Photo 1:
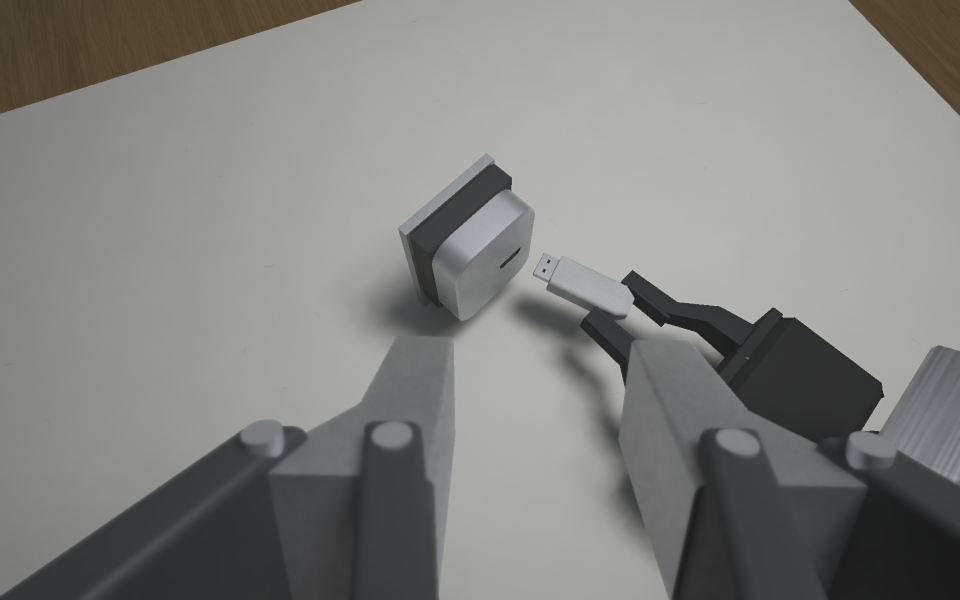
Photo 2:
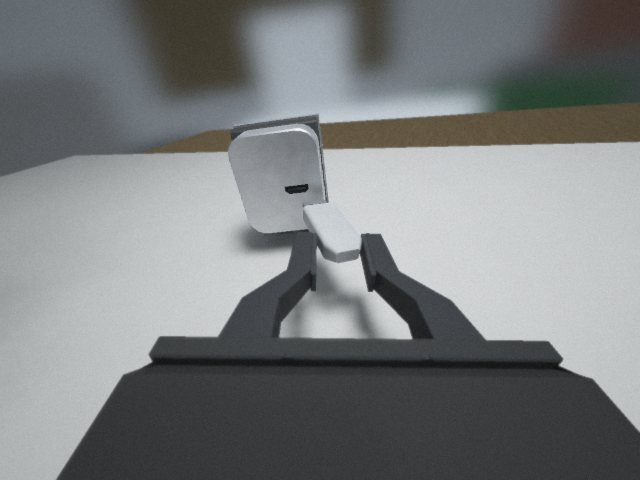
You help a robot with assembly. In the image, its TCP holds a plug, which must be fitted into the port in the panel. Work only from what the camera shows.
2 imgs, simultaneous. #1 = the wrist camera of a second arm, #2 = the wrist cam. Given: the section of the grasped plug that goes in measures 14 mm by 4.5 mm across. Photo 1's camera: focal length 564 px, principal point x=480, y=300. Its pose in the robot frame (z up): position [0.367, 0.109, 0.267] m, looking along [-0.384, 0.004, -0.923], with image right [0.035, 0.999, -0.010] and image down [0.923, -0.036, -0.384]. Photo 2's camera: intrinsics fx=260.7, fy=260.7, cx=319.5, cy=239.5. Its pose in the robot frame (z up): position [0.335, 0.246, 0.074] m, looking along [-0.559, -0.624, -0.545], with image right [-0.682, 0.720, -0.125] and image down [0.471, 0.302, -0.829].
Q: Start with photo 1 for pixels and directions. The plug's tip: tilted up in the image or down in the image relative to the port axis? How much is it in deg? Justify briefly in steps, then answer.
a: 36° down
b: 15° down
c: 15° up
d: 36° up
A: Tip at x=537, y=264
50 mm back along its center line: x=627, y=307
If it were straight, that would be at x=614, y=329
The difference has a component of 25.7 px up in the image
At about 2.04 px/mm, that's 25.7 / 2.04 = 12.6 mm
Its tail end leans asin(12.6 / 50) = 15° that way, so its tip points down in the image
=> b
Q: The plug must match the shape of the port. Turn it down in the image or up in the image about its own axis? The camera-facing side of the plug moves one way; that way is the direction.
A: Down
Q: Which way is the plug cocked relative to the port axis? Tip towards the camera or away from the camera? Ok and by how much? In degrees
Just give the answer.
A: Towards, 11°
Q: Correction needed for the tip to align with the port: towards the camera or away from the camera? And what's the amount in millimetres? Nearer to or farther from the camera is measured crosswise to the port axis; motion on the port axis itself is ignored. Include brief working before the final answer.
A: Photo 1: tip at x=537, y=264, port at x=510, y=258
Photo 2: tip at x=313, y=204, port at x=296, y=189
Let g be the gap along the axis, d the offset away from photo 1's camera, and s the offset downward in photo 1
s ≈ -6.7 mm
In photo 1 it looks 12.7 mm out along the axis: 0.96 g + 0.28 d = 12.7
In photo 2 it looks 11.5 mm across the axis (right is positive): 0.67 d - 0.74 s = 11.5
Solving: g = 10.4 mm, d = 9.8 mm
=> Towards, 9.8 mm
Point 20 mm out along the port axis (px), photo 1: x=539, y=284
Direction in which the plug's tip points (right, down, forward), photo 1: [-0.89, -0.44, 0.10]
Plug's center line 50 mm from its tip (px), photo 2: x=347, y=254
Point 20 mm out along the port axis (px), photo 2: x=294, y=203
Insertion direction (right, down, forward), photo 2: [0.00, -0.55, 0.84]
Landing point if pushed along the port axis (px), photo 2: x=314, y=197
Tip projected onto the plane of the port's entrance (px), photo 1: x=522, y=252
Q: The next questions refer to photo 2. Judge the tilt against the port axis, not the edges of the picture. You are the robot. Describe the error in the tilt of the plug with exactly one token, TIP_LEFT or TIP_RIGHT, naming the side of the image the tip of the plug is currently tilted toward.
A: TIP_LEFT
